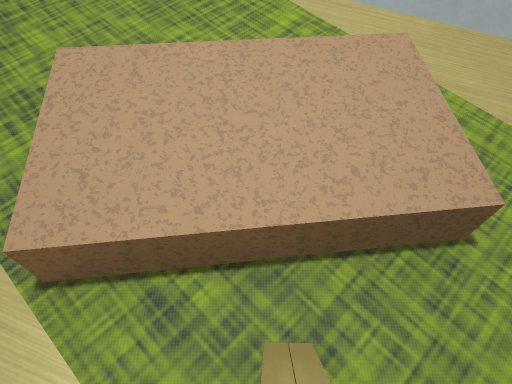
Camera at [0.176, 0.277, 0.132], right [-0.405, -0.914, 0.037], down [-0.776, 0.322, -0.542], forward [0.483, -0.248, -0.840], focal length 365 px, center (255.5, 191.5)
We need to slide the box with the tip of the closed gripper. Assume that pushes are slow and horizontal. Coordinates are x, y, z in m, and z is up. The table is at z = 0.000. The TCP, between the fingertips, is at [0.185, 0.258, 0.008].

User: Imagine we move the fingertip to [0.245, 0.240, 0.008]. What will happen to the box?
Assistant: It slides along with almost no turn.
